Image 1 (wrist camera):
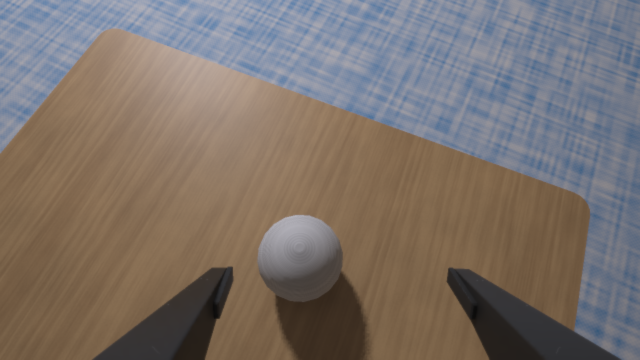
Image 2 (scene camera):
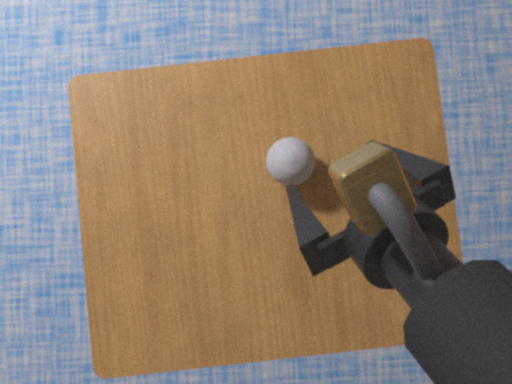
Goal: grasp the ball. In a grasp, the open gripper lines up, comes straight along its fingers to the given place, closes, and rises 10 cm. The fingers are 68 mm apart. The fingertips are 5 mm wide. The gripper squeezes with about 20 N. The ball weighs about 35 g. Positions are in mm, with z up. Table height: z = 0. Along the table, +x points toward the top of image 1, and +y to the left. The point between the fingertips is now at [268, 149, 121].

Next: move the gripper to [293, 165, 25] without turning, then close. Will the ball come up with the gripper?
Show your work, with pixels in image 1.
Open fingertips: [238, 258] and [358, 259]
Their height above the table: 25 mm
Way in: clear.
The fingers overlap it by 23 mm from their tips.
Width at the pads: 47 mm
Once gripped, the pads press on it head-on.
Weight: about 35 g
Center of mass: [300, 257]
The pads can hold that.
Answer: Yes.
